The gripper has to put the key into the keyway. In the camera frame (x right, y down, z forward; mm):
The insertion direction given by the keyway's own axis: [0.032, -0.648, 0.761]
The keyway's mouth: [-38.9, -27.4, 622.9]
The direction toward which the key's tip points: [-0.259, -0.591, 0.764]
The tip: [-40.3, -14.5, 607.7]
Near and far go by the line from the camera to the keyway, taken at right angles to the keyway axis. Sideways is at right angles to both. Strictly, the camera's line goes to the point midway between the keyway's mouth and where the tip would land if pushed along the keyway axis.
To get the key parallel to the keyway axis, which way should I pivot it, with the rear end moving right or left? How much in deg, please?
Left, 16°

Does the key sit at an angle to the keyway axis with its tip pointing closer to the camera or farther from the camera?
Farther

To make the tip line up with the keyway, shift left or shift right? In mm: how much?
Right, 0.8 mm
